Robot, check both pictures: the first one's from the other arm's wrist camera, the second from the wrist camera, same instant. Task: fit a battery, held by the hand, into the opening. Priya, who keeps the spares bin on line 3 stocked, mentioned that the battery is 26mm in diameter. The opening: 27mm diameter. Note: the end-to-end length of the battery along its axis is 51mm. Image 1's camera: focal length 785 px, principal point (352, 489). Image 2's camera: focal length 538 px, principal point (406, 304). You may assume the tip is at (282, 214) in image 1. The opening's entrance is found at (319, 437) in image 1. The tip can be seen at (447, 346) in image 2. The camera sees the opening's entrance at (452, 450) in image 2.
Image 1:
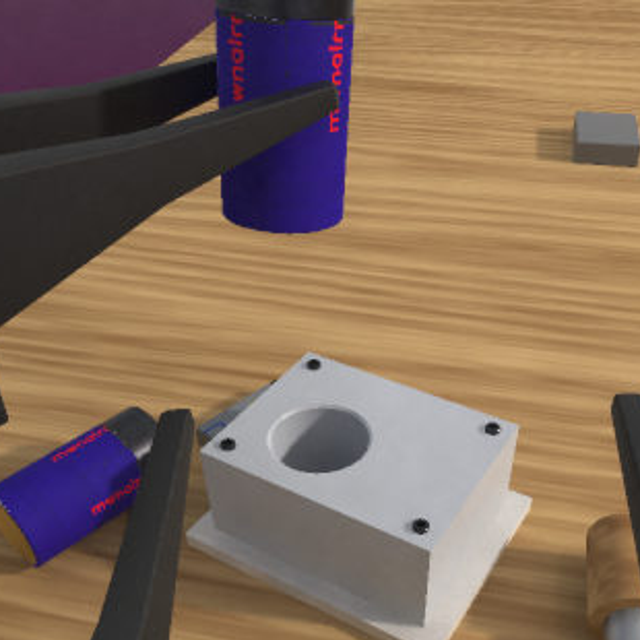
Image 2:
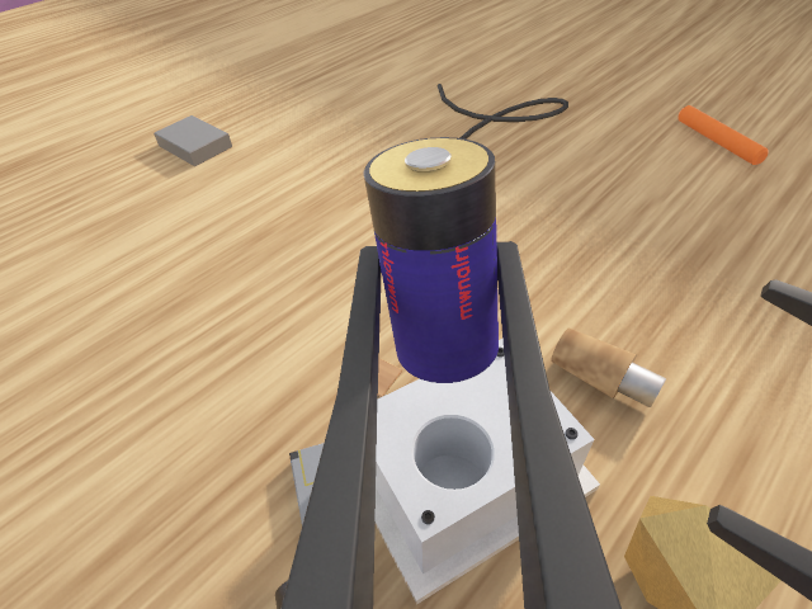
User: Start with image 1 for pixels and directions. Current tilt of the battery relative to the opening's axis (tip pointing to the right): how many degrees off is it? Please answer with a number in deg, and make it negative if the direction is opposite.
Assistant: -5
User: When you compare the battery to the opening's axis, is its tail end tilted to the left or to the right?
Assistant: Right
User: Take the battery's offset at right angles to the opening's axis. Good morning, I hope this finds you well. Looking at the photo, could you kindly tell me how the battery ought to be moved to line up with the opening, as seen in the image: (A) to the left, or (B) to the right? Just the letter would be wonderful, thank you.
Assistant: B
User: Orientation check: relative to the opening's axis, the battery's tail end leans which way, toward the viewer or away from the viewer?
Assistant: Away
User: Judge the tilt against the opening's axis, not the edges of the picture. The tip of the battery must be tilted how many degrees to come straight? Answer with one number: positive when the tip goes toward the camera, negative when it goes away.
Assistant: -8°
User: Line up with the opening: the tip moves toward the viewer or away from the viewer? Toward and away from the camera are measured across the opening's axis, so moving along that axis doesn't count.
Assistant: Toward
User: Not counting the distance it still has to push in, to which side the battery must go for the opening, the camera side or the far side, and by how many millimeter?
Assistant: To the camera side, 1.4 mm.
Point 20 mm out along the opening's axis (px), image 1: (316, 377)
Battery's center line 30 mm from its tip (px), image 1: (284, 58)
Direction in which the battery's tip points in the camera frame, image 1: [-0.06, 0.80, 0.59]
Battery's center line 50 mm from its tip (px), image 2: (428, 162)
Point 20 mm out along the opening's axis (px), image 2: (454, 420)
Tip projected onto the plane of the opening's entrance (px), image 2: (443, 462)
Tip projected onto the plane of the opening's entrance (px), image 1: (300, 435)
